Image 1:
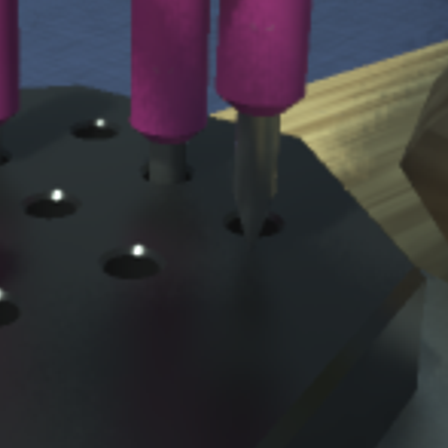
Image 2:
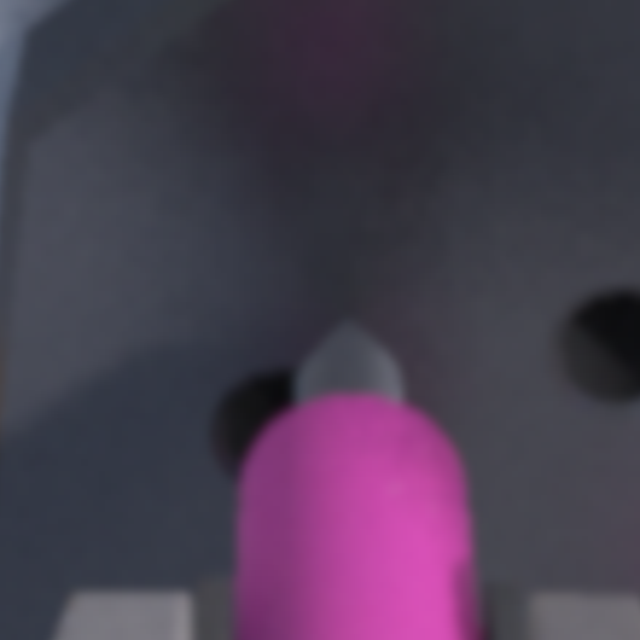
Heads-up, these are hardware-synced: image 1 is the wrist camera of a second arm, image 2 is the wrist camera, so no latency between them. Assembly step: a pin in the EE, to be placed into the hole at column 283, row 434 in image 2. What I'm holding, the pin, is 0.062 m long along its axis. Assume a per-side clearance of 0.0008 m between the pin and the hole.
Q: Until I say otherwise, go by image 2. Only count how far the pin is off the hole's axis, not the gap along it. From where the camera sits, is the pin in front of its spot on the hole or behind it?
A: in front

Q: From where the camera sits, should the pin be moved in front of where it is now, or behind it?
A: behind

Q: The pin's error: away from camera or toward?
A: Toward the camera.

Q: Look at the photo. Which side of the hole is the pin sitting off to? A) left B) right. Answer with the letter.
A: B
